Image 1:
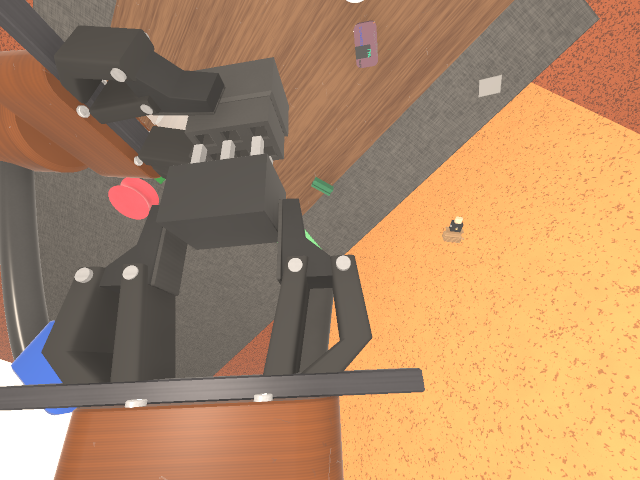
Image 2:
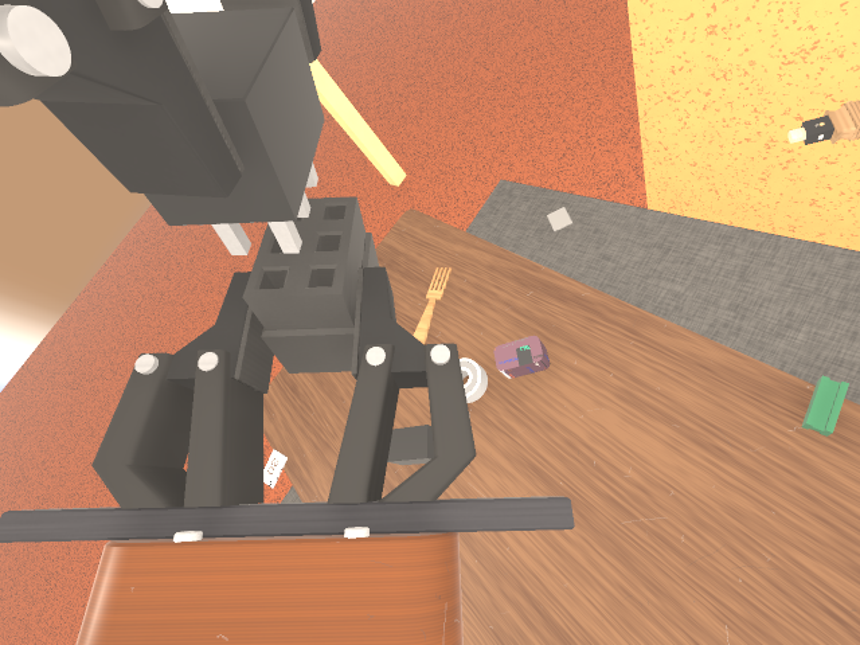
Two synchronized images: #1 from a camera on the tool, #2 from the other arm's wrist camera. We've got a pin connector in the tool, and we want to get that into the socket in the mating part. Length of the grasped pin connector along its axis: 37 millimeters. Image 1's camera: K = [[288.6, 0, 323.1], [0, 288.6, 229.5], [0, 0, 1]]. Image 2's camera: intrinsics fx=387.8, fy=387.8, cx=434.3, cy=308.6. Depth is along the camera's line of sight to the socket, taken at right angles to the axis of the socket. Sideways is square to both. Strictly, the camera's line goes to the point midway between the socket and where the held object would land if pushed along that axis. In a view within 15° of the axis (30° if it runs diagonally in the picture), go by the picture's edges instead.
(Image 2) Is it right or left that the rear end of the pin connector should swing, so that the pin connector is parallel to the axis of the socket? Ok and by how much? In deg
0.0°

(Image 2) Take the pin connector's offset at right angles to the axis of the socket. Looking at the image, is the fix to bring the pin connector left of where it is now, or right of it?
The fix is to bring it right.

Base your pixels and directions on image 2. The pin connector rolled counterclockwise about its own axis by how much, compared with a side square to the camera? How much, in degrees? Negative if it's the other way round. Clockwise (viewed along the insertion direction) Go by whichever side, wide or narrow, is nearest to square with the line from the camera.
-27.7

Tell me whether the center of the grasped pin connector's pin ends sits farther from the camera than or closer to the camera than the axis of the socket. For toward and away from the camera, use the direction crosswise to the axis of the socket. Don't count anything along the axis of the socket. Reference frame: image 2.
farther

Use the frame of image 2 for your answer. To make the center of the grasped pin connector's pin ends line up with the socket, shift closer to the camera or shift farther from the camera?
closer

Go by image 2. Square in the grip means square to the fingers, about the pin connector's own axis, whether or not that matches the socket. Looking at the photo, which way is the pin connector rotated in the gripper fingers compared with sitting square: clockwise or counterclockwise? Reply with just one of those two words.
counterclockwise

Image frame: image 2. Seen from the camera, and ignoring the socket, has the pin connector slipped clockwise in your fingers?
No

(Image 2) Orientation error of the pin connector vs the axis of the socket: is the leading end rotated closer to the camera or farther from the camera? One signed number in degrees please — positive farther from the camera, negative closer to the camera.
0.0
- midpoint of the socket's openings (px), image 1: [237, 146]
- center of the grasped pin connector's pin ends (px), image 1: [235, 153]
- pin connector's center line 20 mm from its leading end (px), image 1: [230, 194]
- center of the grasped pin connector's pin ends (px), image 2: [278, 213]
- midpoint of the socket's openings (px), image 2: [305, 242]
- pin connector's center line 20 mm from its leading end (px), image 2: [243, 139]
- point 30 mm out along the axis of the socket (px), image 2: [259, 134]
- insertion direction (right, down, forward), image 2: [0.04, 0.58, 0.81]
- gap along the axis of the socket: 0.81 cm
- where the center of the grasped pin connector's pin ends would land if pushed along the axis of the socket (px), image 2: [289, 237]
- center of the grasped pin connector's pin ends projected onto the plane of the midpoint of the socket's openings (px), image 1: [237, 138]
